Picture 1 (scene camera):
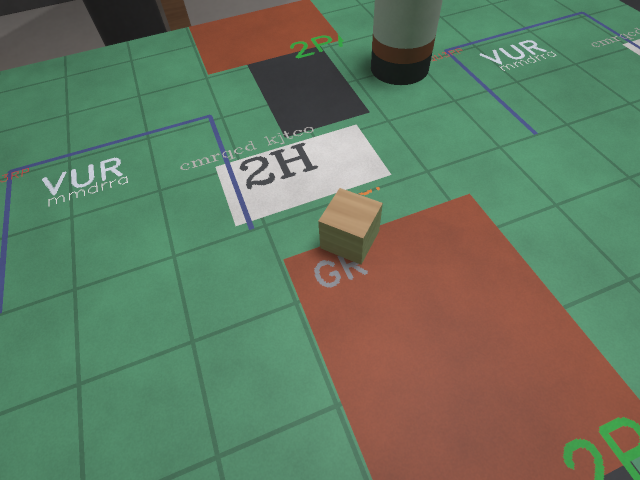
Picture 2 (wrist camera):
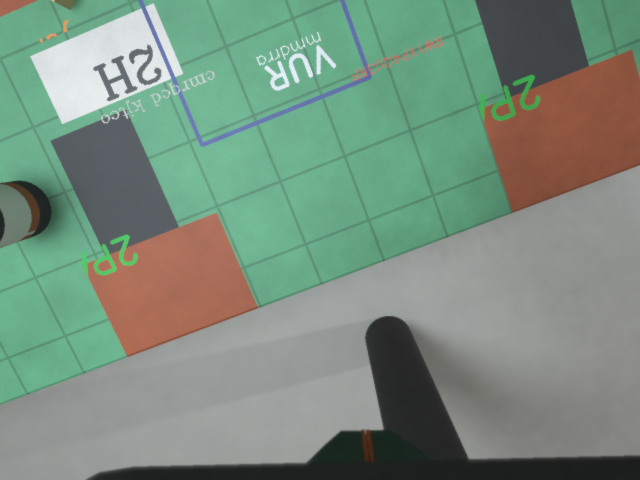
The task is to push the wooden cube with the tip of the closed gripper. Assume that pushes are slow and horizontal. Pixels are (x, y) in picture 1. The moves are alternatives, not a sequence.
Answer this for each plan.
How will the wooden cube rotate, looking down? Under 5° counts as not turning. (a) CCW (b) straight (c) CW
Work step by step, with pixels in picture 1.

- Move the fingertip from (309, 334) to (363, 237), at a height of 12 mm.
Center of mass: (350, 226)
Looking along the push, its line passes 8 mm right of the center of mass.
Pushing on the right turns it counterclockwise.
Answer: a

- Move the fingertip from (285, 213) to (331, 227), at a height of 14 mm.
Center of mass: (350, 226)
Looking along the push, its line passes 6 mm right of the center of mass.
Pushing on the right turns it counterclockwise.
Answer: a

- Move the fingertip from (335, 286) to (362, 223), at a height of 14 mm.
Center of mass: (350, 226)
Looking along the push, its line passes 5 mm right of the center of mass.
Pushing on the right turns it counterclockwise.
Answer: a

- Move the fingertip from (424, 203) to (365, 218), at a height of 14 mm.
Center of mass: (350, 226)
The line of the push goes through the center of mass.
That leaves almost no lever to turn it.
Answer: b

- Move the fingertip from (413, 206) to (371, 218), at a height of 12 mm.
Center of mass: (350, 226)
Looking along the push, its line passes 1 mm right of the center of mass.
That leaves almost no lever to turn it.
Answer: b
